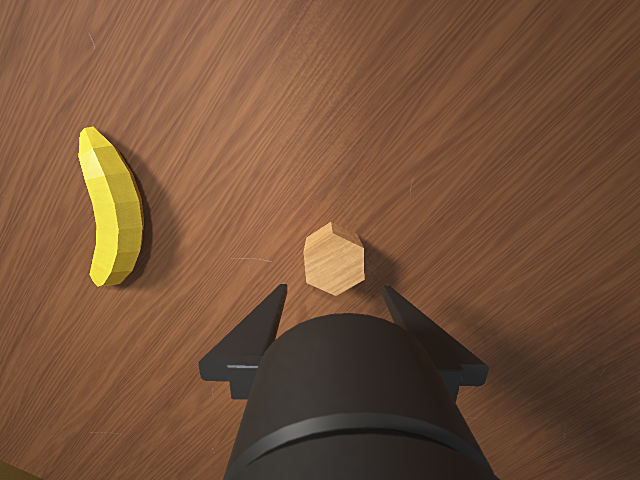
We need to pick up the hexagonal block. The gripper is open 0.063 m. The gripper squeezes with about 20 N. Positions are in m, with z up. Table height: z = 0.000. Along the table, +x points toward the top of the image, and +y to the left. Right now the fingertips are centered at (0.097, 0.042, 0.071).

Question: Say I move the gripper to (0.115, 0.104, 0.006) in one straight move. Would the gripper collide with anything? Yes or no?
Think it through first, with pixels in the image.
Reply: Path of the gripper's tip: (334, 289) to (262, 234)
Height above the table: 0.071 m to 0.006 m
After 0.049 m, a finger hits the hexagonal block at (331, 260).
Answer: Yes

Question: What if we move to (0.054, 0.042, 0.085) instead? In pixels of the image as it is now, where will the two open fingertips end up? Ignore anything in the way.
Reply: (287, 356) and (381, 358)

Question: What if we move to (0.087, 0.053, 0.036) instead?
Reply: (279, 277) and (357, 279)
